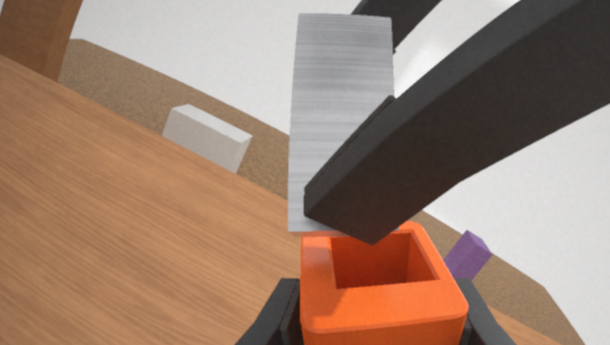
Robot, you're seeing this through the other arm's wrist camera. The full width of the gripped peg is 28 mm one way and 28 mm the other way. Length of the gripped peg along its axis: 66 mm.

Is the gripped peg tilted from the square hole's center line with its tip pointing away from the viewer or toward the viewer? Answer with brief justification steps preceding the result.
If it were straight, the gripped peg would be seen about 61° from end-on
It's seen about 93° from end-on
Its tail end leans 93 - 61 = 32° away from the viewer, so its tip points toward the viewer
Answer: toward
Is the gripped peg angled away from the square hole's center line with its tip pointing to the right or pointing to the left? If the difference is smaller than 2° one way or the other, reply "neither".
neither
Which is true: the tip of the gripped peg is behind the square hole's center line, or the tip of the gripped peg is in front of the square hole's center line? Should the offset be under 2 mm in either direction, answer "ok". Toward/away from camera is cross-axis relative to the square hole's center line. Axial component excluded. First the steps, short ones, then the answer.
Tip at (340, 234), square hole at (378, 254)
Gap along the axis ≈ 12.4 mm
Pushed straight in, it lands at (341, 269)
Its miss has a component of 14.0 px toward the viewer
Scale that way ≈ 1.76 px/mm
Offset = 14.0 / 1.76 = 8.0 mm
Answer: in front
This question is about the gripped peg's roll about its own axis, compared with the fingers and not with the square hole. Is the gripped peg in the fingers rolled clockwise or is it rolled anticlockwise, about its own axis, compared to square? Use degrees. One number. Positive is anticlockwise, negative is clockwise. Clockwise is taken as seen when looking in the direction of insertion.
-4
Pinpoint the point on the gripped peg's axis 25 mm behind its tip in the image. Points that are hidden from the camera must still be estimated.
(339, 150)
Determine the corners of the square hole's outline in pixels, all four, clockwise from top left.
(329, 235), (411, 230), (436, 278), (336, 287)
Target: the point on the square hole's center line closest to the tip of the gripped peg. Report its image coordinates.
(379, 221)
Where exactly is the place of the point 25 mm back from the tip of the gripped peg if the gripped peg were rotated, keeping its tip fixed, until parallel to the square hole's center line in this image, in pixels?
(338, 150)
